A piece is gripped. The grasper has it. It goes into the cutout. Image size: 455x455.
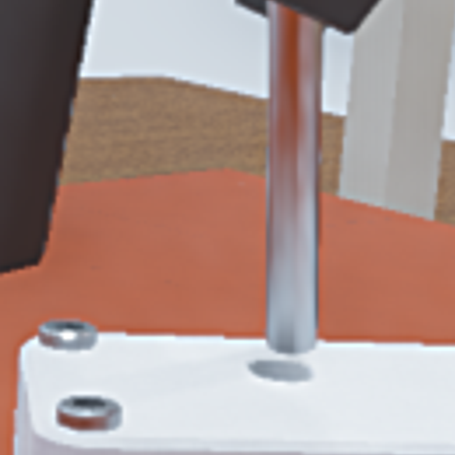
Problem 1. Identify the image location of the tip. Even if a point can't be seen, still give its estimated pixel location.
[291, 339]
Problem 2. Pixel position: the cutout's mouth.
[280, 369]
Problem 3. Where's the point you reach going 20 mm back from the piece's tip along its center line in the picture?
[293, 185]
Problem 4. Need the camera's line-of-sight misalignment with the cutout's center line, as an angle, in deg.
74
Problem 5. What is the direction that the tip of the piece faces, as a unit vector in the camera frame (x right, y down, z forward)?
[-0.05, 0.92, 0.38]
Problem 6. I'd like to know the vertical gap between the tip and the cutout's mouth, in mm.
2
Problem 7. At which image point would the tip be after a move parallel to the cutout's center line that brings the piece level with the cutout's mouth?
[289, 355]
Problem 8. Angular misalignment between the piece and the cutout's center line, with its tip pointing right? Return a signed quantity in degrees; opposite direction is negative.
4
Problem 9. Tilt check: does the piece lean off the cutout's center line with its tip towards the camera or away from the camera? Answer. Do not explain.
away
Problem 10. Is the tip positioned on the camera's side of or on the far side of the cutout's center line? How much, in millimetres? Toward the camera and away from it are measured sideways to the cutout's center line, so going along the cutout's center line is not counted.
7 mm to the far side
